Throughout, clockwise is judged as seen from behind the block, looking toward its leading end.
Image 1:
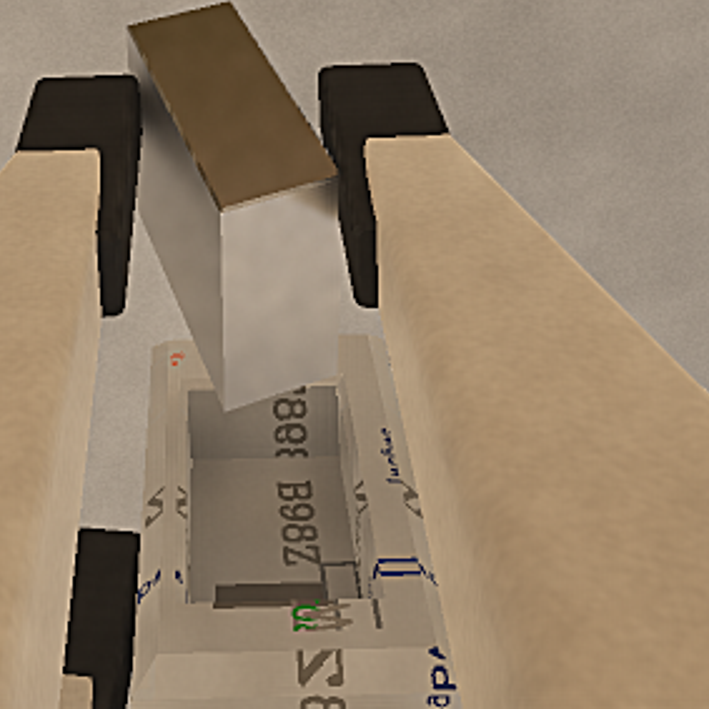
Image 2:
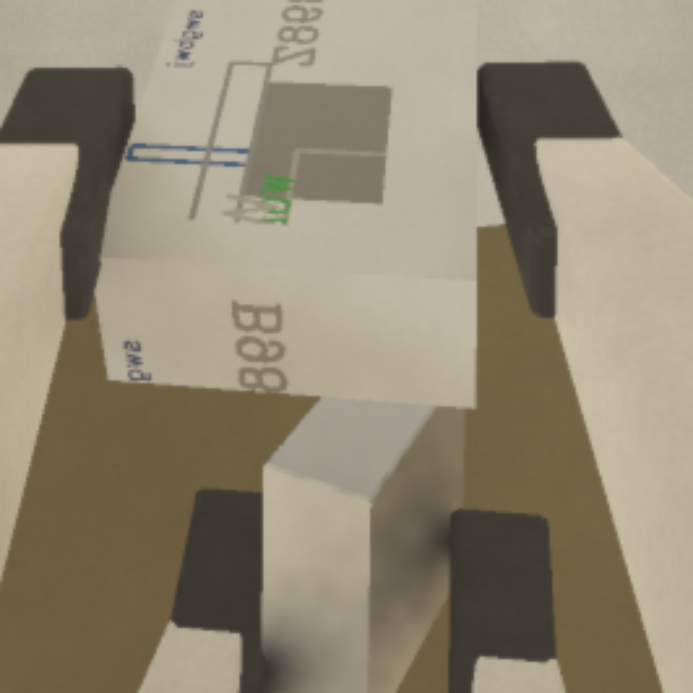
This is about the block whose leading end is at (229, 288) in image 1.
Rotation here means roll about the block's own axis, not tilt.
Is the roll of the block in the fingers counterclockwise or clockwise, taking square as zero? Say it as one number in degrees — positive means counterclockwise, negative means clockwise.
+19
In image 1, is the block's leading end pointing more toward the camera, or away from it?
Away
